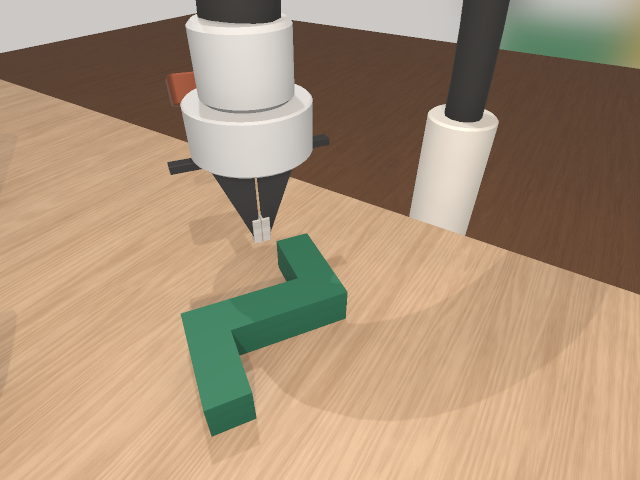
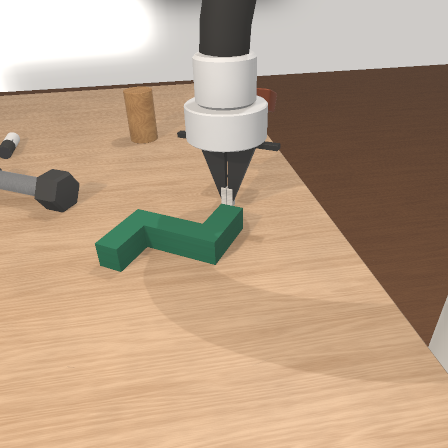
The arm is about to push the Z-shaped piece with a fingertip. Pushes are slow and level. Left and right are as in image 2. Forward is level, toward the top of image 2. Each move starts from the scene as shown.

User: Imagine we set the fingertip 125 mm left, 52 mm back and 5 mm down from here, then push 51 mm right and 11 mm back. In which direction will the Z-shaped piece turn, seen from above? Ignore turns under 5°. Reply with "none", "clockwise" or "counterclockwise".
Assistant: none

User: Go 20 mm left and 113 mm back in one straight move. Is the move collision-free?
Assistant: No

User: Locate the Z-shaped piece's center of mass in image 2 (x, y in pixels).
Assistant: (174, 235)

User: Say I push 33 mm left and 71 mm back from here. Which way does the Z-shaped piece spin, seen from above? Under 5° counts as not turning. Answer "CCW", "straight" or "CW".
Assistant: CW

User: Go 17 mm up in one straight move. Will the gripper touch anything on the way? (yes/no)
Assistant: no

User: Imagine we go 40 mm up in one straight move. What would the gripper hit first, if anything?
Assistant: Nothing

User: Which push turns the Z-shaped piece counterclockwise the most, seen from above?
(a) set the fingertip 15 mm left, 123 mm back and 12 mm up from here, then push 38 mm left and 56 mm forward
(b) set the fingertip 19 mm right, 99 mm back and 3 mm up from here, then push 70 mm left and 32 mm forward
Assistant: (a)

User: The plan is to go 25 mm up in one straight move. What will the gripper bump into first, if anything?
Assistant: Nothing

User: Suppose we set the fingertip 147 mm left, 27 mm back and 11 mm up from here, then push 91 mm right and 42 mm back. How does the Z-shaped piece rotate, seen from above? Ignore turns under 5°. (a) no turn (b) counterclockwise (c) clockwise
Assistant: a

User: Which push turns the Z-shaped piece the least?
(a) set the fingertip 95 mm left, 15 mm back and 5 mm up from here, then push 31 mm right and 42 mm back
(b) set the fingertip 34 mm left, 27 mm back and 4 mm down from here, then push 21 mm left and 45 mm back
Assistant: (b)

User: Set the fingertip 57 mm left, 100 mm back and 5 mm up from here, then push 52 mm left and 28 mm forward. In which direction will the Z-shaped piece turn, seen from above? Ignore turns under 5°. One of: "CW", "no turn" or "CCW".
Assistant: CW

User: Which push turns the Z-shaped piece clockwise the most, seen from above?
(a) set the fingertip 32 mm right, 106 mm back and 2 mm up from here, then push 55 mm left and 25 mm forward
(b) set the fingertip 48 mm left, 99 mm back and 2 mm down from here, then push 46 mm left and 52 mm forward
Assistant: (b)

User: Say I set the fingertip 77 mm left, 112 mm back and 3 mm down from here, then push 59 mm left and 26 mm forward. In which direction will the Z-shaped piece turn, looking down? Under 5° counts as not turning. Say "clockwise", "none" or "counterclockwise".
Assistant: clockwise

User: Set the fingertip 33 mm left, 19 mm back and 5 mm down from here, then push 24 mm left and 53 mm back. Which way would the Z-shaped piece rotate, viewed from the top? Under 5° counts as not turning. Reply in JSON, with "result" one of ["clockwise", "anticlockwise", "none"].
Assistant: {"result": "none"}

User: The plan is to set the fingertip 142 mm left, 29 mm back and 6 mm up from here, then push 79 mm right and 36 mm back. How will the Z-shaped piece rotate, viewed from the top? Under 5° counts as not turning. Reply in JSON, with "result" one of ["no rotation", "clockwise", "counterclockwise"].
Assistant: {"result": "no rotation"}

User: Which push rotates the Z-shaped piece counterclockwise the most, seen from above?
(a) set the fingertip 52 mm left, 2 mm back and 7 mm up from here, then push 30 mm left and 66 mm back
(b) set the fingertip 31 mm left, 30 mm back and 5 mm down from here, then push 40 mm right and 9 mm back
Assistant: (a)
